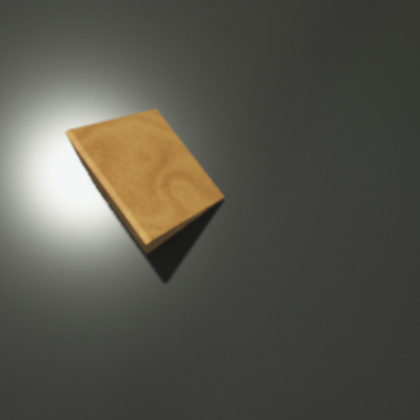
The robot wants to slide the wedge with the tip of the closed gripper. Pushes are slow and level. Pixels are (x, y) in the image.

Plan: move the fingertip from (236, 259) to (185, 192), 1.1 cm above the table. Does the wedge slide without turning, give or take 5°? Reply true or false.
false
